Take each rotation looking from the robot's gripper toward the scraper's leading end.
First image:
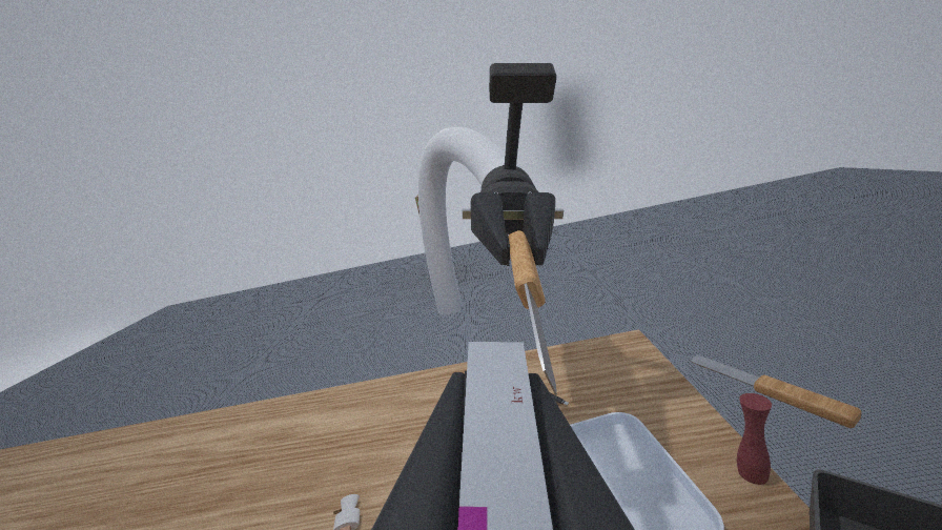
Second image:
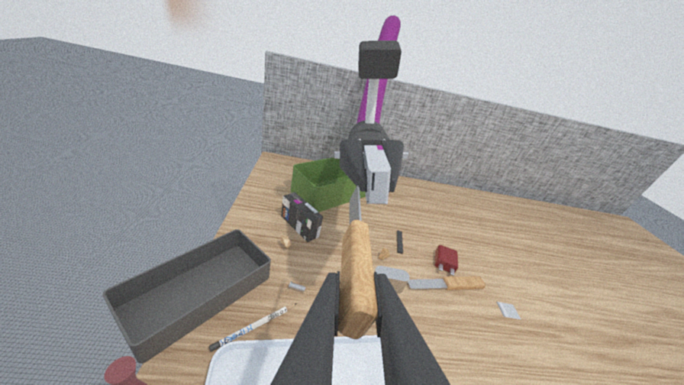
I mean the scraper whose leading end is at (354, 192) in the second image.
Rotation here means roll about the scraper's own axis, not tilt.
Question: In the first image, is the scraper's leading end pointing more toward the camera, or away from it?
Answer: toward
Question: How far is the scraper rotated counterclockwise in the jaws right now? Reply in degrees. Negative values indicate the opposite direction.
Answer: -24
